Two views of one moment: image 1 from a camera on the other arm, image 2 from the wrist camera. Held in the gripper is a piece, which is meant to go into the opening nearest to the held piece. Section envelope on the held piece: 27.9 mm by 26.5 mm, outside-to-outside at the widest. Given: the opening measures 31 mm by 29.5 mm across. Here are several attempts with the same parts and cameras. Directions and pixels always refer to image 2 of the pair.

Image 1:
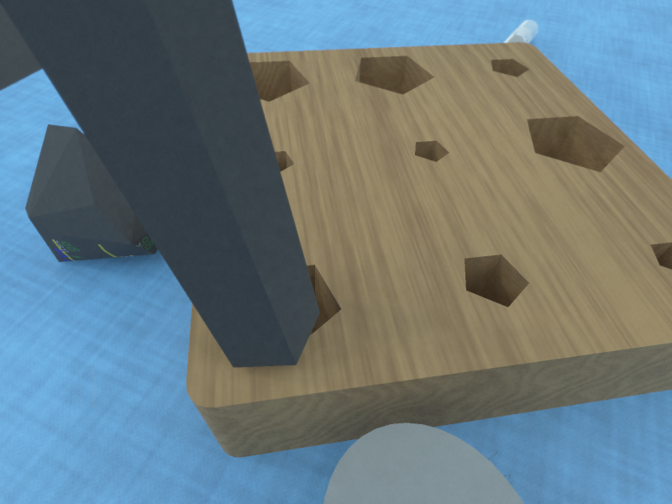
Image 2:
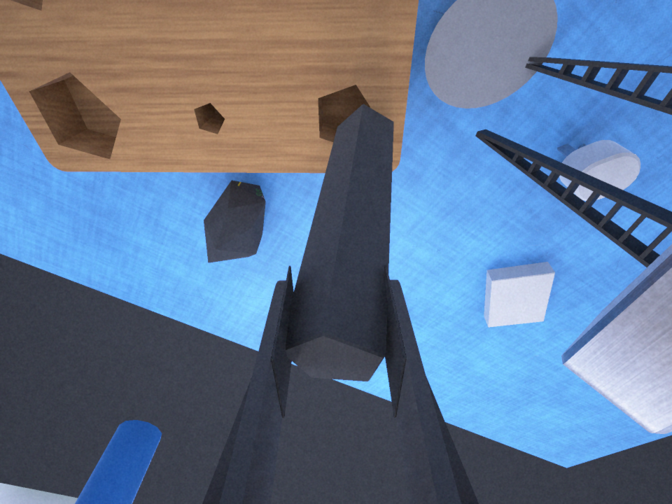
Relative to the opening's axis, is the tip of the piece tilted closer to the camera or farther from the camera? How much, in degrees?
closer, 9 degrees
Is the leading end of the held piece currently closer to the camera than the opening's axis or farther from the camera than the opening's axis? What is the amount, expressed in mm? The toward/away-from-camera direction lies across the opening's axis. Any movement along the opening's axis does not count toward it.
farther, 6.3 mm
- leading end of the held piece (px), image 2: (366, 132)
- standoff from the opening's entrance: 2.7 mm

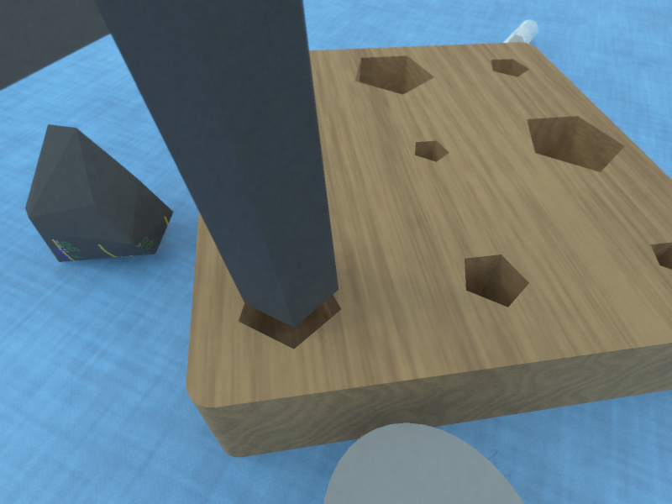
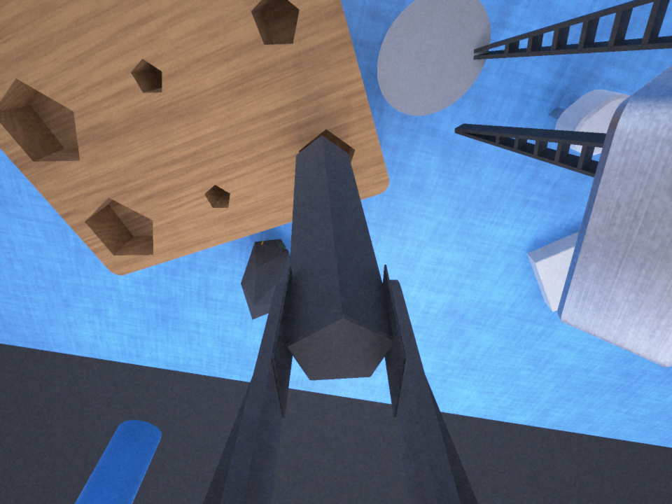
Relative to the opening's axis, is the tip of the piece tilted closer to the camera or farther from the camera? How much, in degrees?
closer, 4 degrees
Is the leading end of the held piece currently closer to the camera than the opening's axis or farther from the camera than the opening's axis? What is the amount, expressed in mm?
0.0 mm
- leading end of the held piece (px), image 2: (322, 162)
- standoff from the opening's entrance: 5.6 mm

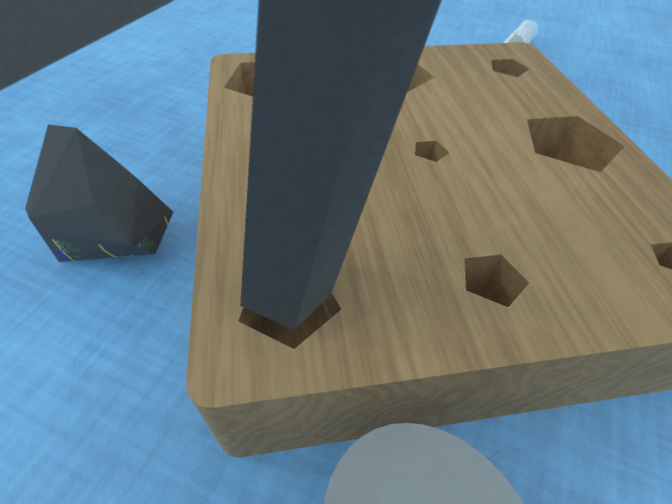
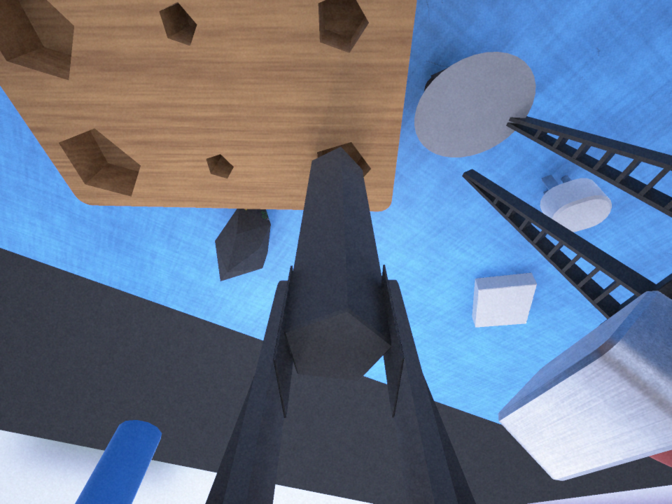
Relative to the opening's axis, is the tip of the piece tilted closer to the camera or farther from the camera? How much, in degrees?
farther, 10 degrees
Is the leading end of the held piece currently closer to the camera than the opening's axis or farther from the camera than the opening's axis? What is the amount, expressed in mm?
farther, 1.4 mm
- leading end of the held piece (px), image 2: (335, 172)
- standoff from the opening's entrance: 2.6 mm

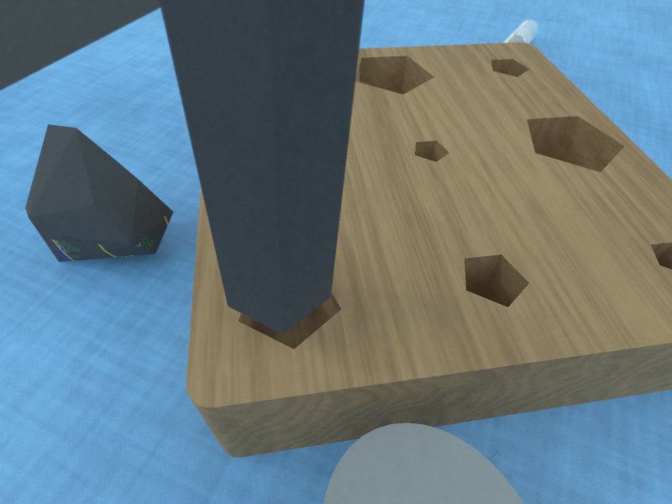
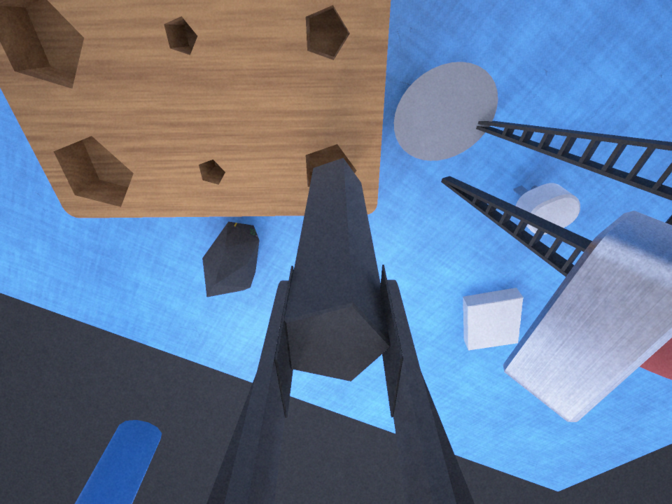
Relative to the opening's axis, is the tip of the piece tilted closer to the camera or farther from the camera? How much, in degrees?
farther, 2 degrees
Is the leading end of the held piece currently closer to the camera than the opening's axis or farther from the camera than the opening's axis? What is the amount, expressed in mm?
farther, 2.3 mm
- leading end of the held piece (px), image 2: (335, 182)
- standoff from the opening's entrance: 11.9 mm

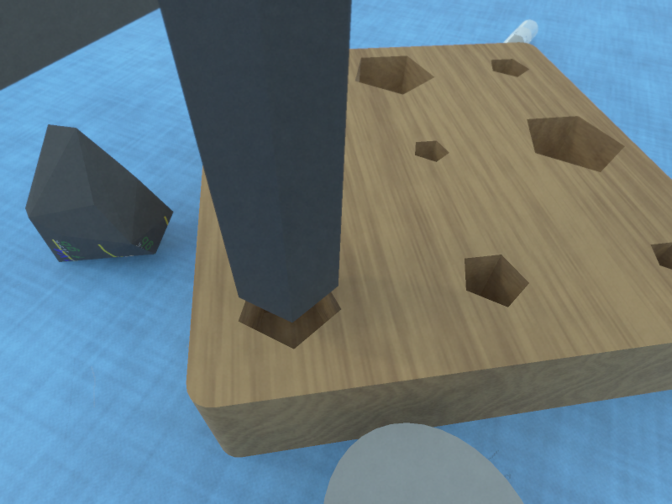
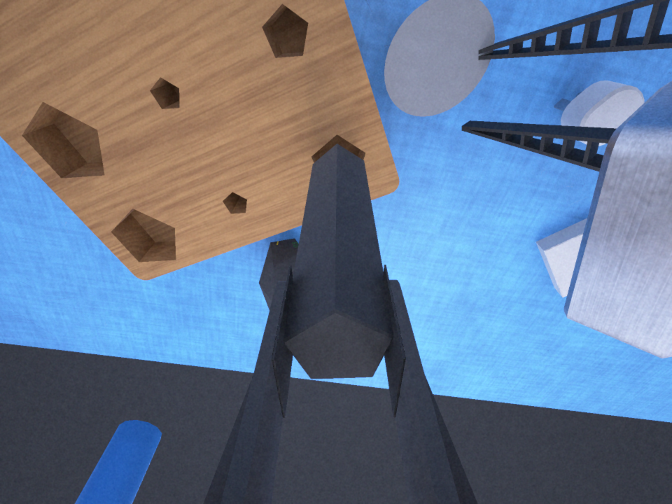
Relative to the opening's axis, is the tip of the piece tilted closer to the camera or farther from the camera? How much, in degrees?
closer, 1 degree
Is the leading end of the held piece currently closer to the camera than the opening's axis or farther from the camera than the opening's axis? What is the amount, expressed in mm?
closer, 0.3 mm
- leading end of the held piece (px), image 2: (338, 170)
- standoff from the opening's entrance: 11.0 mm

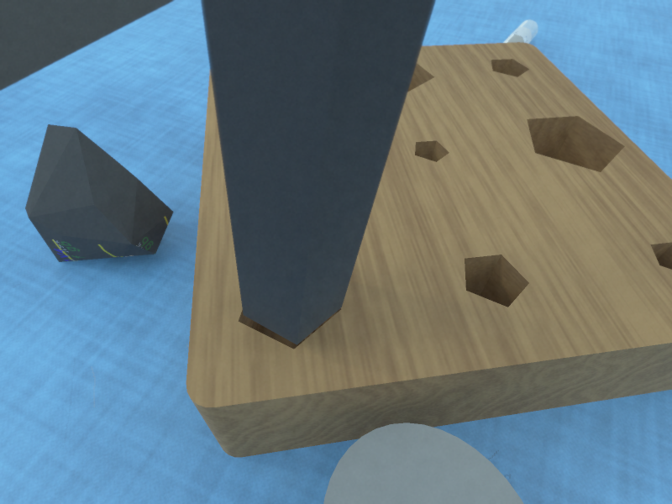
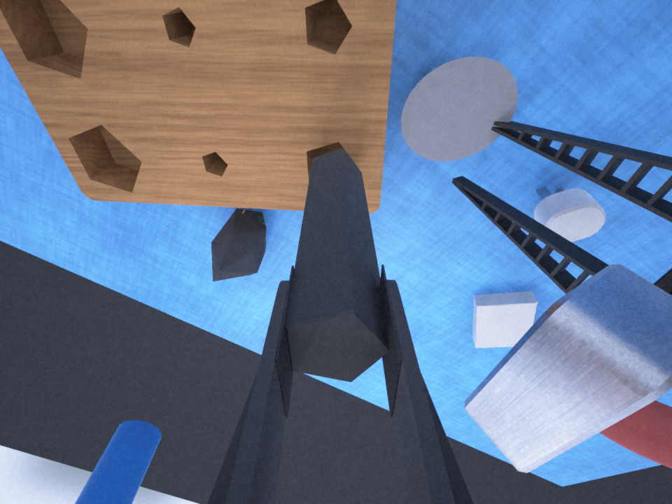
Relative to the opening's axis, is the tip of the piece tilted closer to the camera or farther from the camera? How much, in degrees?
farther, 6 degrees
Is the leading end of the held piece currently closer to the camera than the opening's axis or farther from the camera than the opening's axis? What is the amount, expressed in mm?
closer, 1.8 mm
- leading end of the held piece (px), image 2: (335, 172)
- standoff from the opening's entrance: 7.0 mm
